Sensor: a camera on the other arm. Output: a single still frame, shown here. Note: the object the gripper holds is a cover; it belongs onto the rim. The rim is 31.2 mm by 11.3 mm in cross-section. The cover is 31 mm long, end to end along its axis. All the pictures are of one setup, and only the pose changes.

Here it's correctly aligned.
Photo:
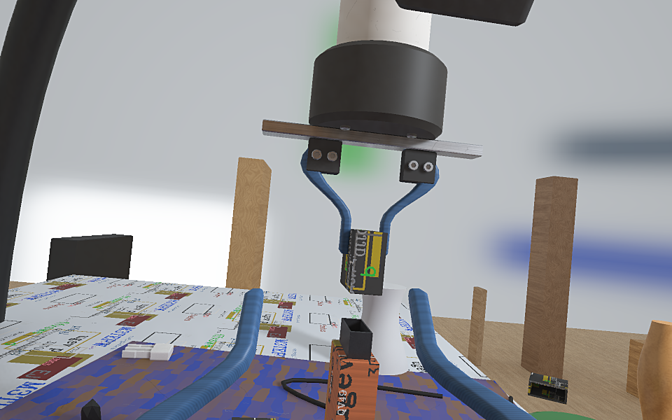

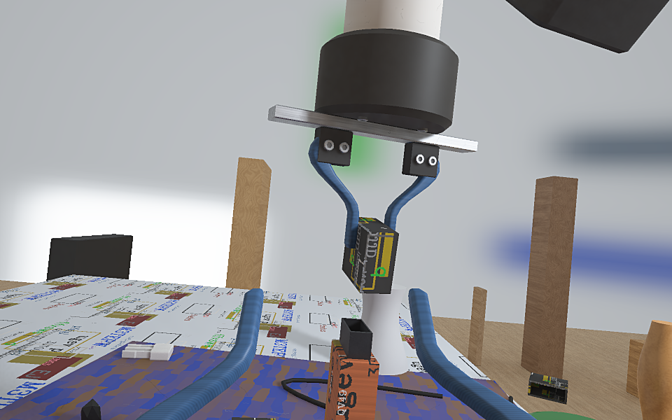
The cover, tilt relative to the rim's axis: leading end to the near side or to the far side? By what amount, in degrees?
11° to the far side
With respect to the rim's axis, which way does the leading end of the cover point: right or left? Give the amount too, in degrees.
2° left
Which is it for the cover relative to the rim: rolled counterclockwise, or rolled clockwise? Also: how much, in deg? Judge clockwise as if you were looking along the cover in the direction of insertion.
7° counterclockwise
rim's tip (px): (356, 325)

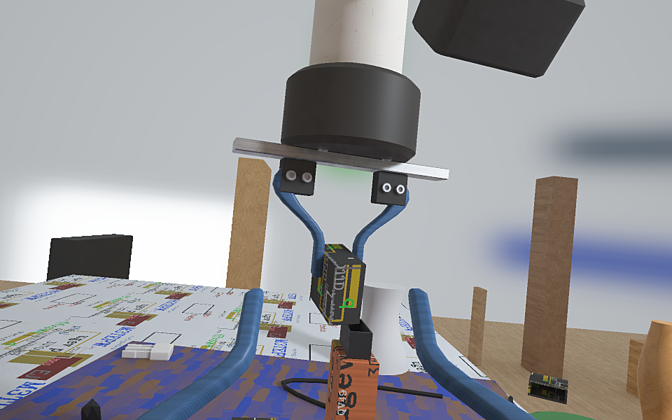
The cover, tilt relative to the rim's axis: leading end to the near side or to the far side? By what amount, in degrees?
12° to the far side
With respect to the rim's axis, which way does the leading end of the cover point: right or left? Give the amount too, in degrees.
1° left
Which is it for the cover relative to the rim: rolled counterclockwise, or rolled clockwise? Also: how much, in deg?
12° counterclockwise
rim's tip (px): (356, 325)
